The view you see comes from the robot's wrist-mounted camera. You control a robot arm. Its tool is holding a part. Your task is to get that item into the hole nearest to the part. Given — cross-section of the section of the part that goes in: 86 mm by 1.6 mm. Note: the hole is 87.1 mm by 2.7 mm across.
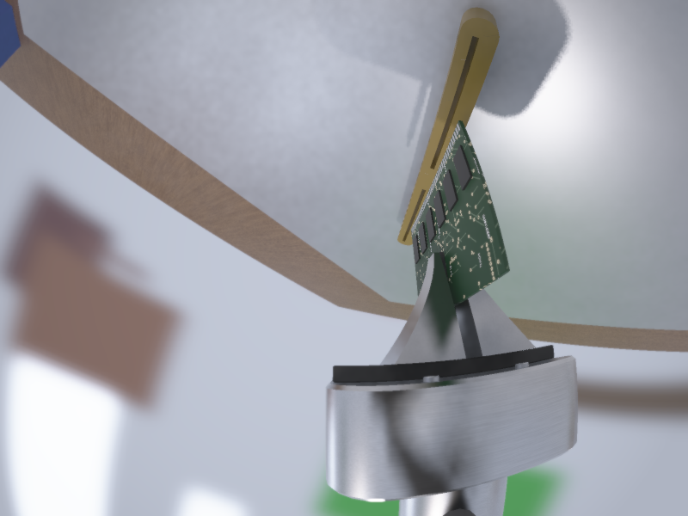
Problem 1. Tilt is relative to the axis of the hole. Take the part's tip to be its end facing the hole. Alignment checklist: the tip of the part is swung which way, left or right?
left
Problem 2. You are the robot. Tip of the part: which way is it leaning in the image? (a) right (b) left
b
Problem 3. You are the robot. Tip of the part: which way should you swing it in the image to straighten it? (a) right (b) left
a
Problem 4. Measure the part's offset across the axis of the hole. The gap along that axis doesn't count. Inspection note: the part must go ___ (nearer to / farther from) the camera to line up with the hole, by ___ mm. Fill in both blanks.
Nearer to, 25.0 mm
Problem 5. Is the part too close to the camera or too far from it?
Too far
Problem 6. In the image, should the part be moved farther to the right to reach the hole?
Yes
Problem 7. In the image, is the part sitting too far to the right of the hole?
No
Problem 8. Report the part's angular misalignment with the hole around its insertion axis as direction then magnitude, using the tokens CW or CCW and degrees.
CW 2
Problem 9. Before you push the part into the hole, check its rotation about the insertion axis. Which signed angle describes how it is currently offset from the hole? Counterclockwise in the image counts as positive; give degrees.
-2°
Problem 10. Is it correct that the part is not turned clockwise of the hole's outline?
No
